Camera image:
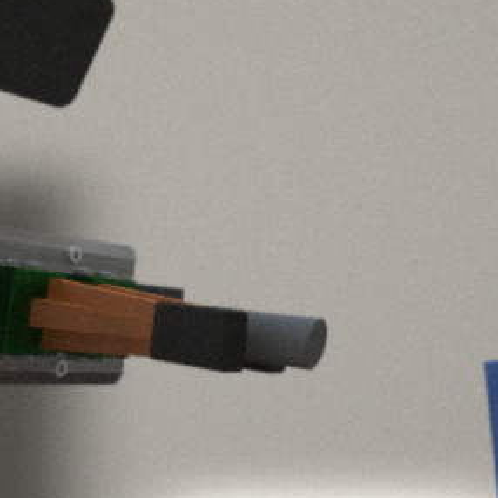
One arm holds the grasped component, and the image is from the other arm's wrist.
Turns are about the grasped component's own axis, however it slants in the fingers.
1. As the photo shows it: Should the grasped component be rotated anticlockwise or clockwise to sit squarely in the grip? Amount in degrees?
anticlockwise, 25 deg

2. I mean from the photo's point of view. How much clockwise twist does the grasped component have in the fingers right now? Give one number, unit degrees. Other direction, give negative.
25

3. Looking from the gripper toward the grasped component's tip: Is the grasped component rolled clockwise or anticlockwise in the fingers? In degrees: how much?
anticlockwise, 25 deg
